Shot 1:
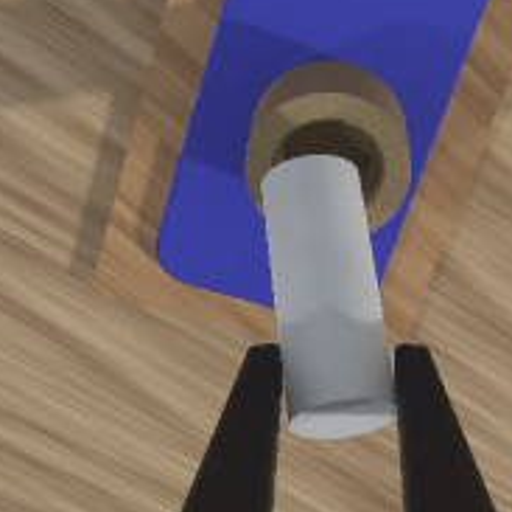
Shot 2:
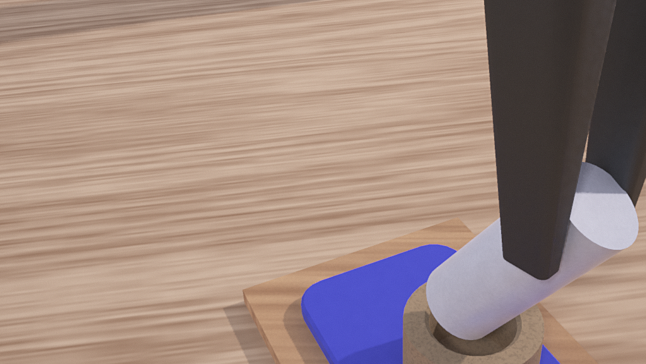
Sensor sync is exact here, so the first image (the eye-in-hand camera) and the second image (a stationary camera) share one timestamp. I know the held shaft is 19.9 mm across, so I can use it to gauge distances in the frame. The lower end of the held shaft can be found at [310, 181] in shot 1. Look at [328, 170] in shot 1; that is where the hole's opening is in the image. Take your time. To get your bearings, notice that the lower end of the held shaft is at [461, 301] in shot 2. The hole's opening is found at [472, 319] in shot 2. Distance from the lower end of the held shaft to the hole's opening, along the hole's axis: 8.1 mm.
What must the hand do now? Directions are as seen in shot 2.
Tilt the held shaft's rear end 31 deg left and 15 deg away from the camera, pivoting on its leading end. Shift the held shaft 3 mm right and 2 mm away from the camera. Then slide it straight in.
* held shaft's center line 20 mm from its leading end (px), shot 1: [322, 269]
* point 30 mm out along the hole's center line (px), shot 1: [326, 239]
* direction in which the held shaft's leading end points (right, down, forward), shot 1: [-0.14, -0.82, 0.56]
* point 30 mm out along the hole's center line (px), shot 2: [479, 227]
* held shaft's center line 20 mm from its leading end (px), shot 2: [509, 266]
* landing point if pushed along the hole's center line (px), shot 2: [459, 324]
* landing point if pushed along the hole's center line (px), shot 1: [311, 164]
